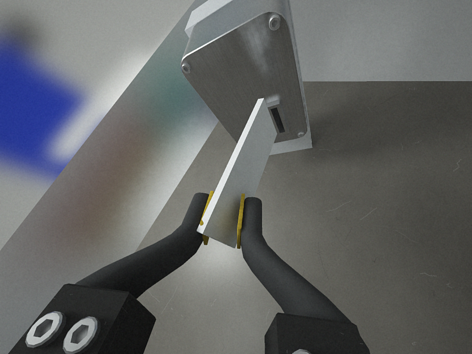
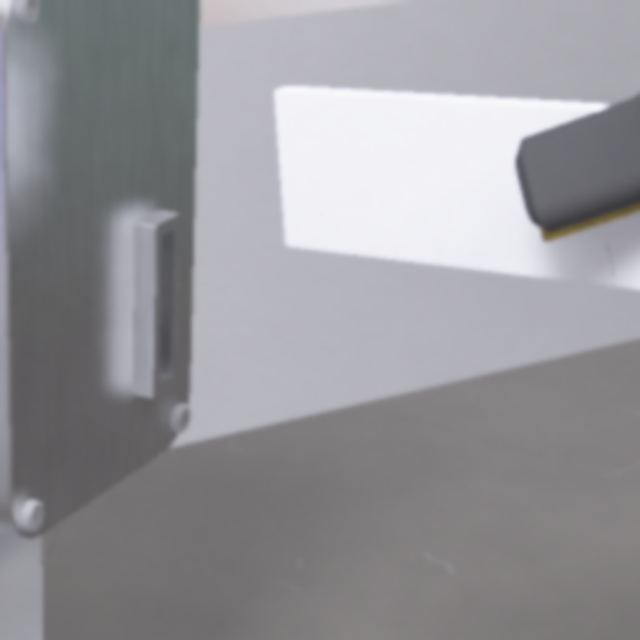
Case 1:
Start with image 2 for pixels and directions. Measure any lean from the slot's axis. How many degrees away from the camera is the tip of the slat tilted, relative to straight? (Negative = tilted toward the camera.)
16.5°
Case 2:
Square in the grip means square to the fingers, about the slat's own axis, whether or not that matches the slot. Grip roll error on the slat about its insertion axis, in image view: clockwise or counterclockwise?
counterclockwise
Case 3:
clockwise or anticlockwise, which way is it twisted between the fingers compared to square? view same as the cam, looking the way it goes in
anticlockwise
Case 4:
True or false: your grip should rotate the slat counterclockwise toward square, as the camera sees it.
False
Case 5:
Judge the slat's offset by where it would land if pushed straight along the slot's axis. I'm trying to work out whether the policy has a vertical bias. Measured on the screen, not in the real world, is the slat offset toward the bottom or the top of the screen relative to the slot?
Top
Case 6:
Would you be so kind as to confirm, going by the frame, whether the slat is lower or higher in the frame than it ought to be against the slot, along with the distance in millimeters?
Higher, 26.4 mm
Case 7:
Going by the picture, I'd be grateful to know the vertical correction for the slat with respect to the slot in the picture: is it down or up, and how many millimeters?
Down, 26.4 mm
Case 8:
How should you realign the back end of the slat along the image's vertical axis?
Tilt it down
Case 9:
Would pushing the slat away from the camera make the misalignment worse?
No
